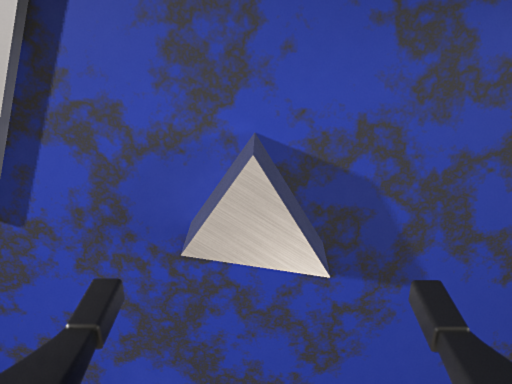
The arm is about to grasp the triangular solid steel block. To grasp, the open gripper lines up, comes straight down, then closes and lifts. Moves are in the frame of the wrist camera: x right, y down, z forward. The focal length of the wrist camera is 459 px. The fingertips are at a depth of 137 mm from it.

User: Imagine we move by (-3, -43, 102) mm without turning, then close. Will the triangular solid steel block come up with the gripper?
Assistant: No

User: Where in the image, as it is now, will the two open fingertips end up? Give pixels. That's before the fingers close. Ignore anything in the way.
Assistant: (175, 166) and (338, 166)
